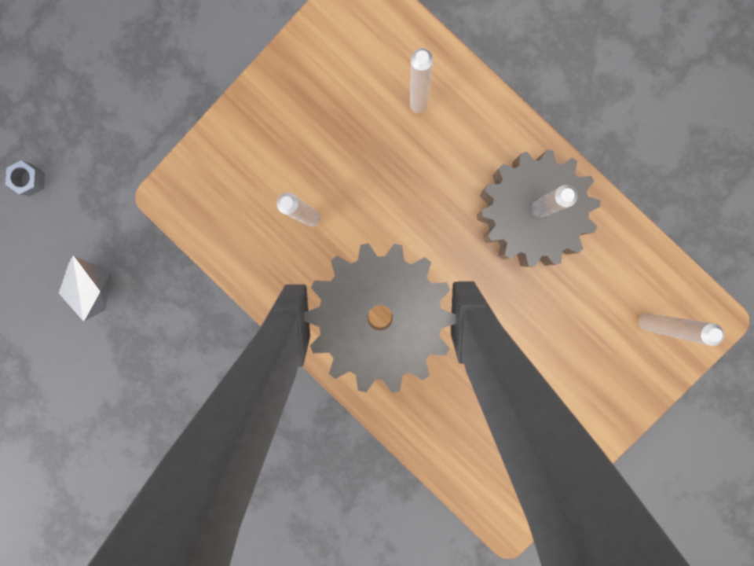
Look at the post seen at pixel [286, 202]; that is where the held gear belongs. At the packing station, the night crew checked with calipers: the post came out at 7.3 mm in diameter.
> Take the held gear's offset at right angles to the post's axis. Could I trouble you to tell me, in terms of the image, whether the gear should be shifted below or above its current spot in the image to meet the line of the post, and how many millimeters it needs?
Above, 37.6 mm
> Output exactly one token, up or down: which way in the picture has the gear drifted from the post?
down
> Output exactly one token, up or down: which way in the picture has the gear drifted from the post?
down
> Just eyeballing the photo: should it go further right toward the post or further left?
It should go further left.
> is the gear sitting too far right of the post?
yes
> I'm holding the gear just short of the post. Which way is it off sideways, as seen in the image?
Right.
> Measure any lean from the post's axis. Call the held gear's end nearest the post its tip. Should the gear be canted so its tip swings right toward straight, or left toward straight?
Right
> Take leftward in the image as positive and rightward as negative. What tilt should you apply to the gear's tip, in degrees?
-3°
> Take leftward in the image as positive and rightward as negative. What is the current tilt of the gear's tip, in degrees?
3°
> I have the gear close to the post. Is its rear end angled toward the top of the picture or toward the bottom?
Top
